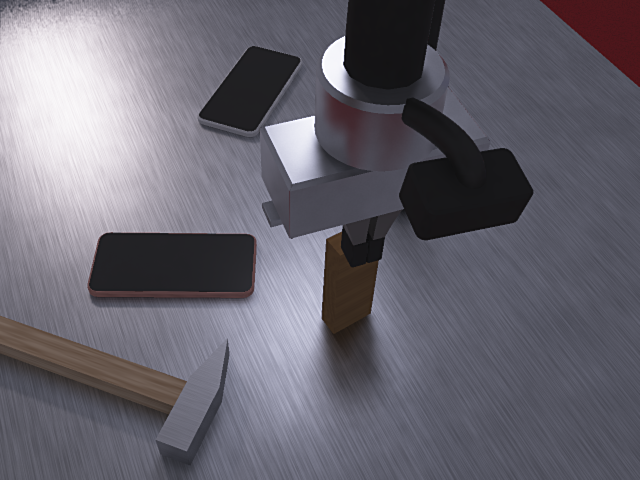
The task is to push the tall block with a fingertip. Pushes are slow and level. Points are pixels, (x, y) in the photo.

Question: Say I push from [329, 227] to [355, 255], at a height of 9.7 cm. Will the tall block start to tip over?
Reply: Yes.
